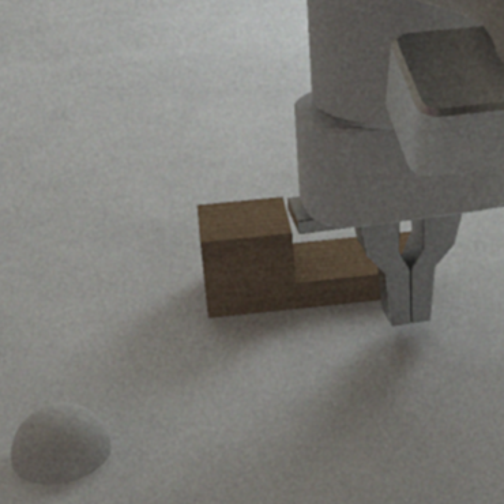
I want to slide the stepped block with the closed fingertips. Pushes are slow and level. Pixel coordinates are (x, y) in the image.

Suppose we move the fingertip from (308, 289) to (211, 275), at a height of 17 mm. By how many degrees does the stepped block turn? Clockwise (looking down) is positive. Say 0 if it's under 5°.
13
